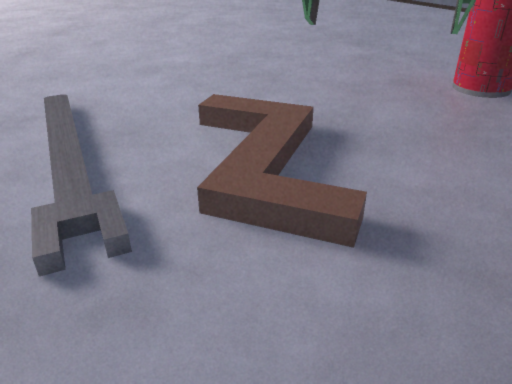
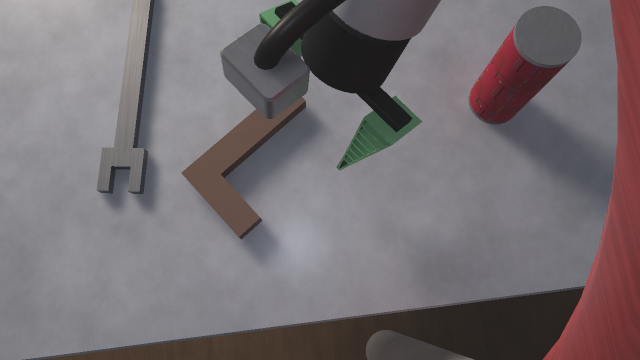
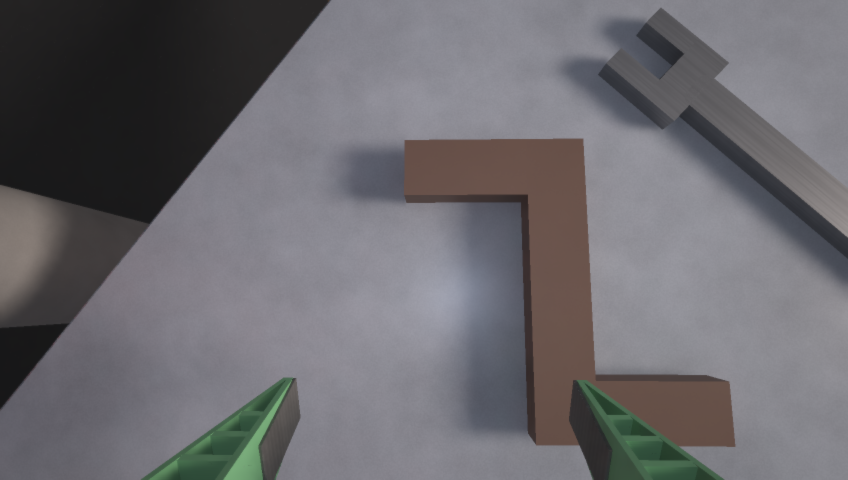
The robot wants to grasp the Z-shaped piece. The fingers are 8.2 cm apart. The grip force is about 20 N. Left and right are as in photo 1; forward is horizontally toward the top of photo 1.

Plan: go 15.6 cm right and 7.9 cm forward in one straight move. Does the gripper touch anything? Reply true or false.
true
